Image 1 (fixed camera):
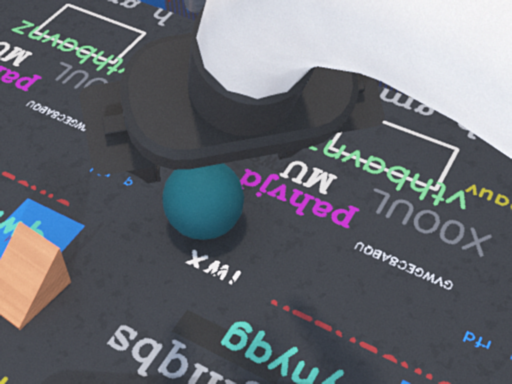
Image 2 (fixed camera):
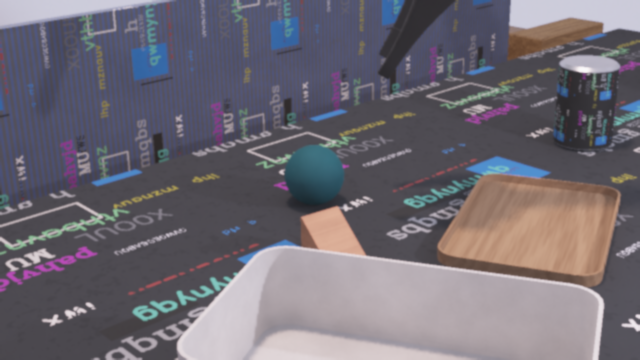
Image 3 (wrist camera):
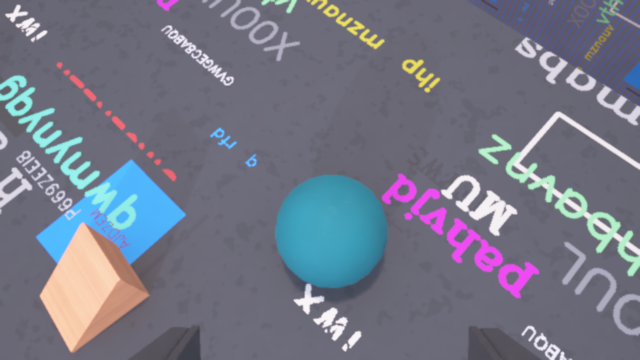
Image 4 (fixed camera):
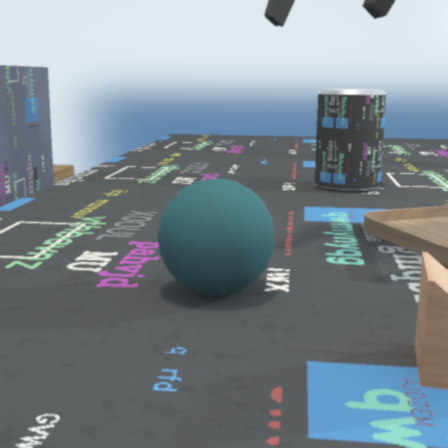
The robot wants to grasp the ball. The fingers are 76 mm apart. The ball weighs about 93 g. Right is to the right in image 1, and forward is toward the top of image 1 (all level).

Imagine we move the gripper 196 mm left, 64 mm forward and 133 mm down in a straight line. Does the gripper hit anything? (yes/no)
no
